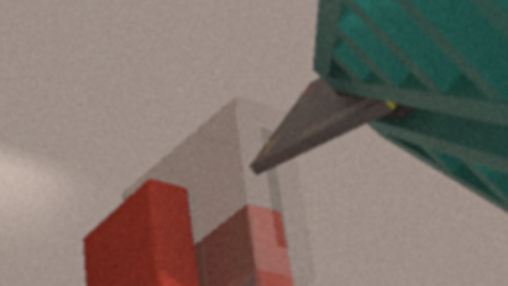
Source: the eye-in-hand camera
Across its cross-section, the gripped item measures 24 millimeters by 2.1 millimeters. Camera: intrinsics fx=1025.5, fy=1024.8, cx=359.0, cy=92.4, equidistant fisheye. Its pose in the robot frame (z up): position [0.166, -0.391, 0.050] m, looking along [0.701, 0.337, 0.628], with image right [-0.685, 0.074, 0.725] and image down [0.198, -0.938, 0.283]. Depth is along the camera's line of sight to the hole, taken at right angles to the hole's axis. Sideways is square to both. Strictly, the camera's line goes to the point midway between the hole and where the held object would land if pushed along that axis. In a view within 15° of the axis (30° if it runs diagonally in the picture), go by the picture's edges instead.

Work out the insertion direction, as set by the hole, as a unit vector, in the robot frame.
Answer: [0.94, -0.33, 0.01]
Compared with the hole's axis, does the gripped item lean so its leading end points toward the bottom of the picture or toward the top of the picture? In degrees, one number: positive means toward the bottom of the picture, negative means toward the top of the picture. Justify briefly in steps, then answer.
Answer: Leading end at (283, 127)
10 mm back along its center line: (322, 107)
If it were straight, that would be at (321, 98)
The difference has a component of 8.2 px toward the bottom of the picture
At about 6.04 px/mm, that's 8.2 / 6.04 = 1.4 mm
Its back end leans asin(1.4 / 10) = 8° that way, so its leading end points toward the top of the picture
So: -8
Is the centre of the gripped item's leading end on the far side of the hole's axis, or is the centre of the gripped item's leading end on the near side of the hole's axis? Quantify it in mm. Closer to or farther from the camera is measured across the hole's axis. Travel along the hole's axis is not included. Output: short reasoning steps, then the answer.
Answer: Leading end at (283, 127), hole at (274, 186)
Gap along the axis ≈ 10.3 mm
Pushed straight in, it lands at (248, 155)
Its miss has a component of 2.1 px to the near side
Scale that way ≈ 3.67 px/mm
Offset = 2.1 / 3.67 = 0.6 mm
So: 0.6 mm to the near side
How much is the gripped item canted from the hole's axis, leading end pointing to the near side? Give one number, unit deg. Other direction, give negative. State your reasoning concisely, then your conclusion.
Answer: If it were straight, the gripped item would be seen about 52° from end-on
It's seen about 45° from end-on
Its back end leans 52 - 45 = 7° to the near side, so its leading end points to the far side
So: -7
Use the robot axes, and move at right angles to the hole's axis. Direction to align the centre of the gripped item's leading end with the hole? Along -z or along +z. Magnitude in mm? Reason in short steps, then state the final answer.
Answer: Move toward the bottom of the picture ≈ 7.2 mm, along [-0.26, -0.71, 0.66]
Move to the far side ≈ 0.6 mm, along [0.21, 0.63, 0.75]
z: 7.2 × 0.66 + 0.6 × 0.75 = 5.2 mm
So: 5.2 mm +z
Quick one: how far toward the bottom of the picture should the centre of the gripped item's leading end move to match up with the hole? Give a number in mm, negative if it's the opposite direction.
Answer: +7.2
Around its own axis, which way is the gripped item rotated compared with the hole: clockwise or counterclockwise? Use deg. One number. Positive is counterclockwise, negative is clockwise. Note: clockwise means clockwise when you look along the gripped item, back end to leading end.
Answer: -35
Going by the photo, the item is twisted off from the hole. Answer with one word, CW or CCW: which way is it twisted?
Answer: CW
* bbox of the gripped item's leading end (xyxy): [247, 82, 316, 176]
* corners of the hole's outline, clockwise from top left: (260, 126), (271, 130), (289, 249), (277, 246)
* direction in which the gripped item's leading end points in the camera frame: [-0.68, 0.35, 0.65]
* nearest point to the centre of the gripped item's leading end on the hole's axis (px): (310, 159)
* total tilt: 10 degrees
